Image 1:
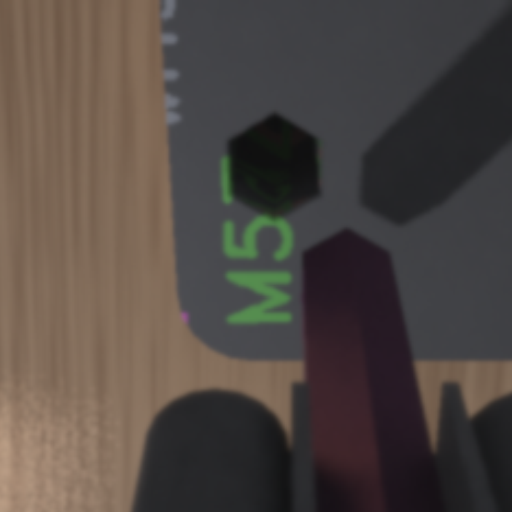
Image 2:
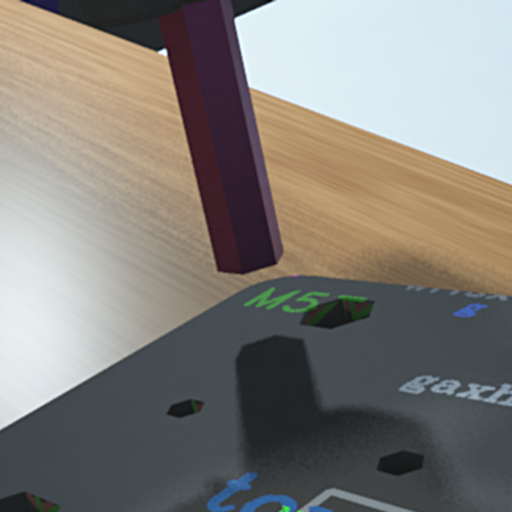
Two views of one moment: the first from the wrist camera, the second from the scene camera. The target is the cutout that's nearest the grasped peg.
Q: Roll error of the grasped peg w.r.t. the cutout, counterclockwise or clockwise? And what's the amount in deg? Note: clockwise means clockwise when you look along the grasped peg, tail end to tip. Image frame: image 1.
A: clockwise, 0.1°
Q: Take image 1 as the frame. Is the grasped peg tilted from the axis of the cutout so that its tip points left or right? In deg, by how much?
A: right, 0.3°
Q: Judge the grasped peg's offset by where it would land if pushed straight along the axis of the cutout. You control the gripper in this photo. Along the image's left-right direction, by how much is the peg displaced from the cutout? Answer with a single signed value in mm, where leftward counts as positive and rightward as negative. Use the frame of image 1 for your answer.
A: -8.8 mm
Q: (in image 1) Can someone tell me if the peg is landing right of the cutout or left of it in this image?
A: It's landing right of it.
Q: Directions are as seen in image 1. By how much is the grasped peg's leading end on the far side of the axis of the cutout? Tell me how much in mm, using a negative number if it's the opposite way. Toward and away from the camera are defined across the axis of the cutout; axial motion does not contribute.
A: 11.4
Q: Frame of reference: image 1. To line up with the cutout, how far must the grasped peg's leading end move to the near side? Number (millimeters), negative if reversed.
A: 11.4
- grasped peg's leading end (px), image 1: (345, 276)
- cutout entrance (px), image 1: (275, 167)
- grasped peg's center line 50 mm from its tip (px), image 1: (367, 466)
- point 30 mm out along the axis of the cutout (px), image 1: (274, 243)
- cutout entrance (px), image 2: (337, 312)
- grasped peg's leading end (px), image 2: (250, 262)
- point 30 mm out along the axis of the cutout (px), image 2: (307, 171)
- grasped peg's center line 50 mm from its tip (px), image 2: (195, 15)
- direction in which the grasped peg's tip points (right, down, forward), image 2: [0.27, 0.91, 0.31]
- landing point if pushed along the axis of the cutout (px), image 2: (265, 326)
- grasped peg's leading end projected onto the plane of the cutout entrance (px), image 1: (340, 239)
